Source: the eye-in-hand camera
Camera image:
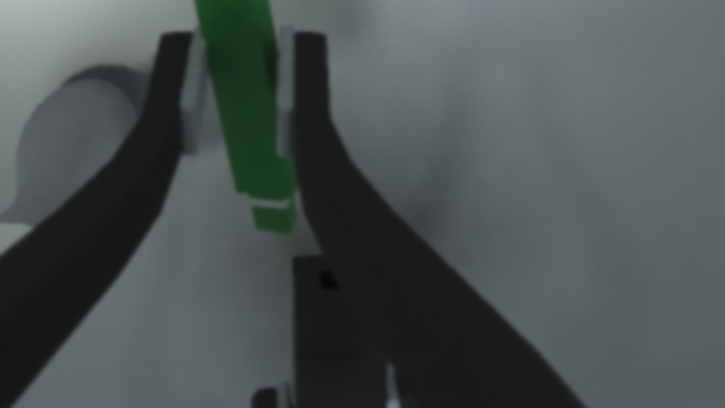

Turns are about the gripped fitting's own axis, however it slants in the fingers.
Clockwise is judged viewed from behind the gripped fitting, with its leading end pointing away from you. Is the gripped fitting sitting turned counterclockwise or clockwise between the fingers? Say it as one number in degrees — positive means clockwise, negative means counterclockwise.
20.3
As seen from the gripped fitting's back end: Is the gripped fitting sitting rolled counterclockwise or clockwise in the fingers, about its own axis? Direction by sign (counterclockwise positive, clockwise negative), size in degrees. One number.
-20.3
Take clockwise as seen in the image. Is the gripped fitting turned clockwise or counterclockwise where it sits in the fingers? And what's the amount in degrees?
clockwise, 20.3°
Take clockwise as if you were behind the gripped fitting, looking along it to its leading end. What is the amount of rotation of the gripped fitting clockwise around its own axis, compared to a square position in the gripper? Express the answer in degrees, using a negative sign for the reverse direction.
20.3
